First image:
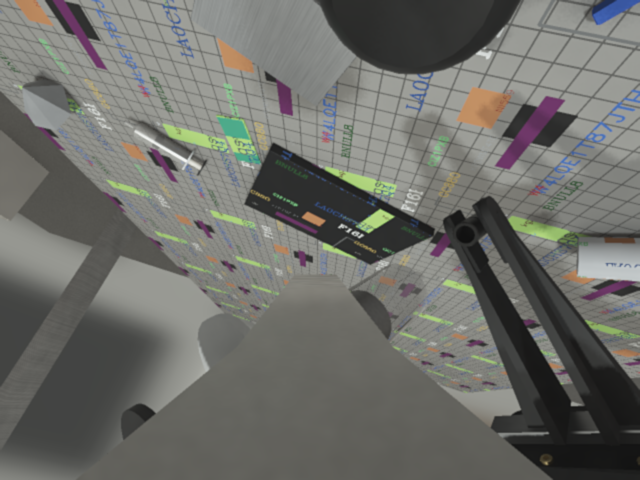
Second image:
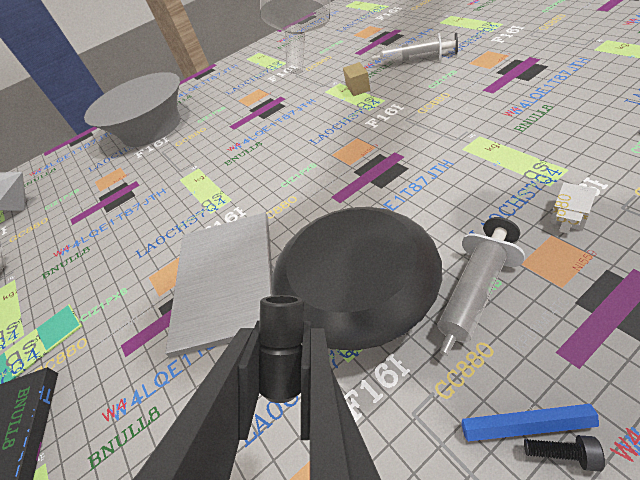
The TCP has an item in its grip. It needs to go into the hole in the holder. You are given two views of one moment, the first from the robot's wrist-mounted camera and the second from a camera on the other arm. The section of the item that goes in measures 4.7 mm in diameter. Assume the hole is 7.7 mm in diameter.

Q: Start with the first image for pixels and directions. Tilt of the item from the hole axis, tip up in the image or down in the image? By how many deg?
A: 0 deg

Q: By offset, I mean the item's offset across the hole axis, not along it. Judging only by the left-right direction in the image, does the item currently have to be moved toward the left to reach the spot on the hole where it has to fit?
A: Yes
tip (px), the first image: (418, 277)
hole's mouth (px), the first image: (465, 234)
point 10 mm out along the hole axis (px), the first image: (457, 240)
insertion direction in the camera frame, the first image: [0.62, -0.24, 0.74]
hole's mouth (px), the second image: (282, 299)
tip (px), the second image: (294, 71)
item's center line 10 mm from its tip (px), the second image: (295, 25)
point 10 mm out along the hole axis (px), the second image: (282, 258)
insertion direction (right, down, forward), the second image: [-0.02, 1.00, 0.07]
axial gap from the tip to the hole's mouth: 53 mm
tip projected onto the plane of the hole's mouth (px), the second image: (290, 301)
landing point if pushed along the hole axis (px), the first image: (471, 235)
